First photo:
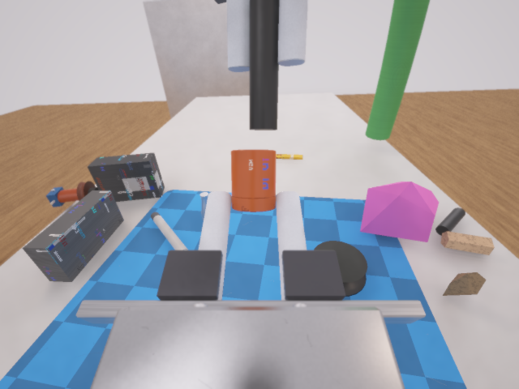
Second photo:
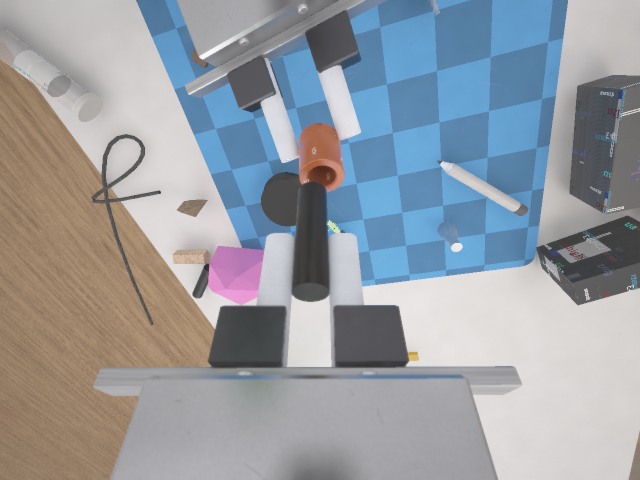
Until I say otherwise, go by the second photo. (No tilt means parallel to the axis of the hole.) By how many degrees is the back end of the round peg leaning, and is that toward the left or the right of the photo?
2°, toward the left.
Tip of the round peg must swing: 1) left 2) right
1
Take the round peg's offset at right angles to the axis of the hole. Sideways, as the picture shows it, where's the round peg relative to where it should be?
Too far left
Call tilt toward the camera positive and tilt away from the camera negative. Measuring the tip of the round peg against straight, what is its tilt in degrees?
-4°
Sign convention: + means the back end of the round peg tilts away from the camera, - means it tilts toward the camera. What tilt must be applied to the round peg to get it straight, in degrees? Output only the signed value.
+4
